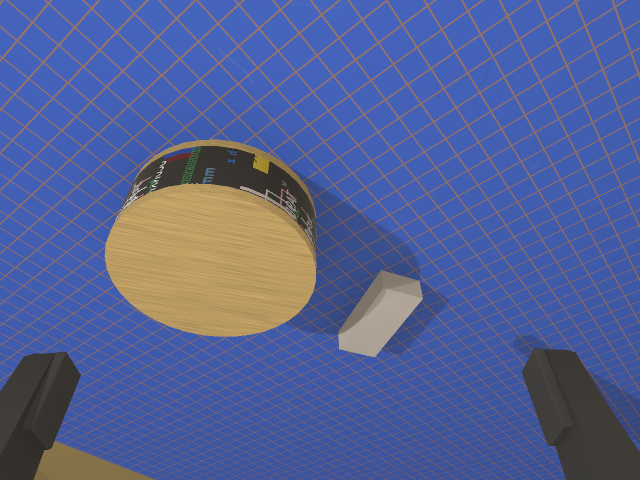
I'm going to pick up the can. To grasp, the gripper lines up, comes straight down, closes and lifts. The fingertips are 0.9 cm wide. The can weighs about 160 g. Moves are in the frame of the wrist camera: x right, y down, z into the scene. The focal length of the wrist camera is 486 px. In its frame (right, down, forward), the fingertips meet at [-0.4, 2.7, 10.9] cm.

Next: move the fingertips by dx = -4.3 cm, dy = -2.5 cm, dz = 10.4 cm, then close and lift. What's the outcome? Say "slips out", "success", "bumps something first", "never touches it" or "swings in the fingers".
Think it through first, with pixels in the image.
Open fingertips: [97, 245] and [328, 243]
Their height above the table: 1.7 cm
Way in: clear.
The fingers overlap it by 1.8 cm from their tips.
Width at the pads: 8.4 cm
Once gripped, the pads press on it head-on.
Weight: about 160 g
Center of mass: [219, 245], 0.0 cm horizontally from the middle of where it's gripped
The pads can hold that.
Answer: success
